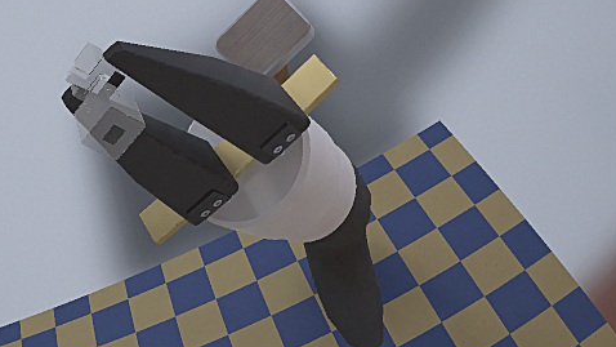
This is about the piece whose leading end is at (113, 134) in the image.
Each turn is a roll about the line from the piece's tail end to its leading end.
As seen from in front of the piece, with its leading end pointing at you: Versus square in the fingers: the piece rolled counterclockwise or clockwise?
Counterclockwise
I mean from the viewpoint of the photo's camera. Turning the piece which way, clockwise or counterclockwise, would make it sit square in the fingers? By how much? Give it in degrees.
Clockwise, 7.7 deg
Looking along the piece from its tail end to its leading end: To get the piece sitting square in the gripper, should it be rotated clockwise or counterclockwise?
Counterclockwise
